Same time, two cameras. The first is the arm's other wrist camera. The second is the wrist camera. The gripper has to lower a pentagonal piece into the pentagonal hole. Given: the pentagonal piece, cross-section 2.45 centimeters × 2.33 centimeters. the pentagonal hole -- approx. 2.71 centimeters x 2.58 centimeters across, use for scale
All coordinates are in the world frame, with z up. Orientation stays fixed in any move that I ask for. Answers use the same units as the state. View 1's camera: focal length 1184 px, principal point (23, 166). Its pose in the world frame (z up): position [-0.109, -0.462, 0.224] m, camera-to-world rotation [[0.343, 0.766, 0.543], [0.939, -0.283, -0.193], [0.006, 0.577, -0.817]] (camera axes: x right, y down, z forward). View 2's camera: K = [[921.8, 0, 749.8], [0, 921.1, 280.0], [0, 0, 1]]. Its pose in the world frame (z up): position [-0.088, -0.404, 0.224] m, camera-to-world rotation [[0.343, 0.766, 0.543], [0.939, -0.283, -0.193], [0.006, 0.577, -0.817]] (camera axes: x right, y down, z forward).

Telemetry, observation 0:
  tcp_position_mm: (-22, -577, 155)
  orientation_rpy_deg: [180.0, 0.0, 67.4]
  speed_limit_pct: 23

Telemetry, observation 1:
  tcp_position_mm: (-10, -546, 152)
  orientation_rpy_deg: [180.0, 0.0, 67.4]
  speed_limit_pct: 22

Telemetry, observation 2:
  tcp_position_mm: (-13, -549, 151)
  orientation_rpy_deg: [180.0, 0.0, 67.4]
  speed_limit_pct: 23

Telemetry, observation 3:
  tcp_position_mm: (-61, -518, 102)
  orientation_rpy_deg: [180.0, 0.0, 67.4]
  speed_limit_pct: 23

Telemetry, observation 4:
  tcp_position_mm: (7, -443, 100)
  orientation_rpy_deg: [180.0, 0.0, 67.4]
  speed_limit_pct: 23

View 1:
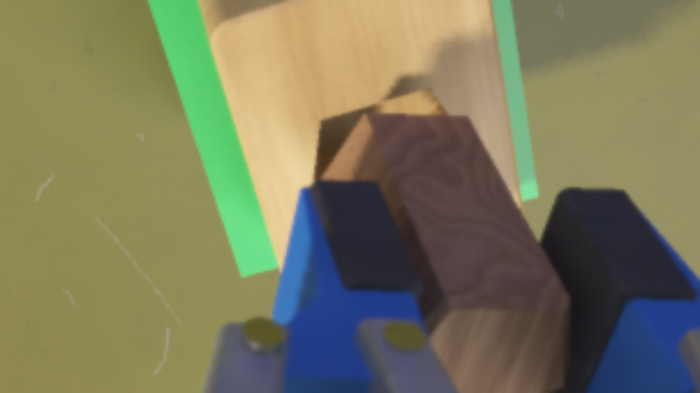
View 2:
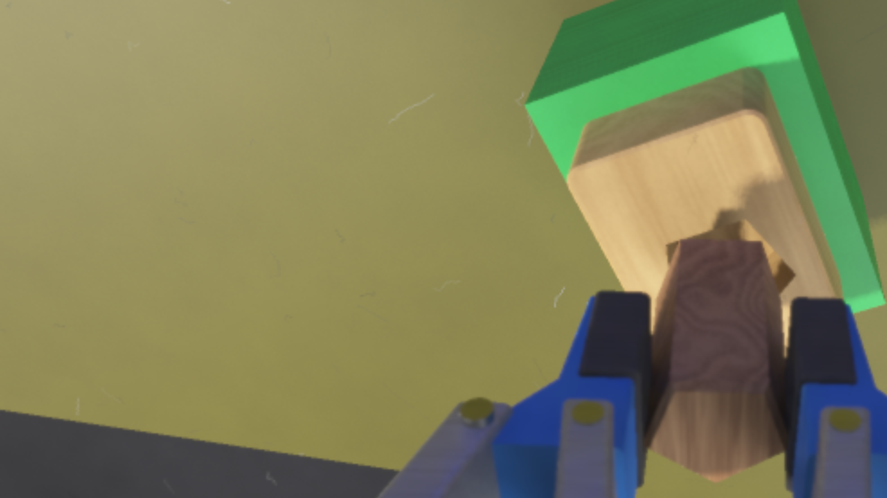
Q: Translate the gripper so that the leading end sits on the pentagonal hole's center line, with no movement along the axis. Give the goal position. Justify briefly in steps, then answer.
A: Now at (7, -443, 100)
Move by (4, 0, 0)
x: 7 + 4 = 11
y: -443 + 0 = -443
z: 100 + 0 = 100
=> (11, -443, 100)
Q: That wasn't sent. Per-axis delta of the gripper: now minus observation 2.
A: (20, 106, -51)
